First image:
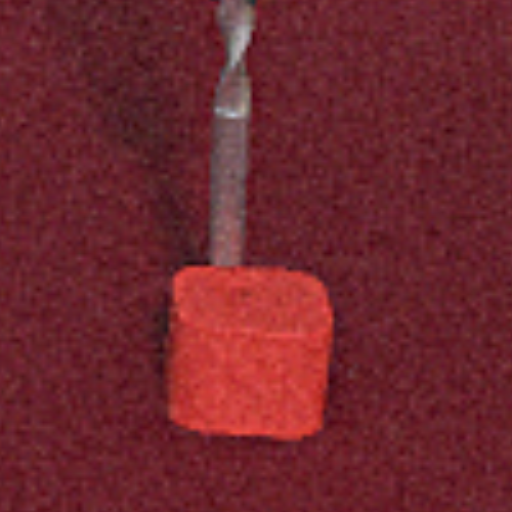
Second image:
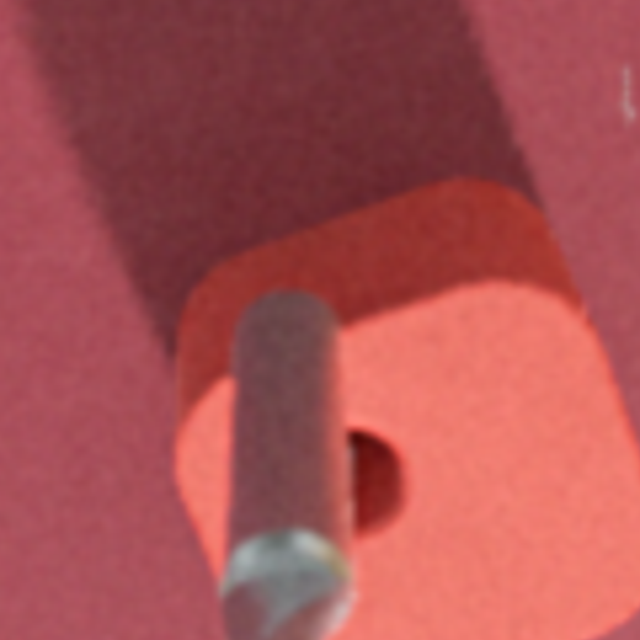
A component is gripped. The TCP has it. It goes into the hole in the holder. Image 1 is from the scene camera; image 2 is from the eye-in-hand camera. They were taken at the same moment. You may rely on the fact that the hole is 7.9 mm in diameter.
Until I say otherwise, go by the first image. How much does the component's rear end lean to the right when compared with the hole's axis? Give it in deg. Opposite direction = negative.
-3
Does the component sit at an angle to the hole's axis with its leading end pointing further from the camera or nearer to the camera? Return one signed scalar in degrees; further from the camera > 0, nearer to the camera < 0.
+2
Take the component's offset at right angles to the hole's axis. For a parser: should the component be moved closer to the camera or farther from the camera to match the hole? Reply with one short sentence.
It should be moved closer to the camera.
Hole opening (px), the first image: (229, 289)
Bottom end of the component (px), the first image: (224, 262)
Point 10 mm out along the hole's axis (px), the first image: (234, 244)
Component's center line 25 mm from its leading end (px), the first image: (229, 152)
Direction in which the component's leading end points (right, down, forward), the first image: [0.03, 0.91, 0.40]
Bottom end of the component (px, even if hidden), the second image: (288, 335)
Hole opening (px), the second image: (349, 482)
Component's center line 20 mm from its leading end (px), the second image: (288, 469)
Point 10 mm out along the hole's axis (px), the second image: (357, 544)
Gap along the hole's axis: 0.3 mm
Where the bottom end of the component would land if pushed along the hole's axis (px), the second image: (287, 333)
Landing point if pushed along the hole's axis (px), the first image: (224, 263)
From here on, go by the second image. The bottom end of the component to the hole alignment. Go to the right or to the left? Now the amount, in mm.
Right, 3.0 mm
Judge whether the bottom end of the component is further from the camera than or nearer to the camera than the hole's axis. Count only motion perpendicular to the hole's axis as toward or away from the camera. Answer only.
Nearer
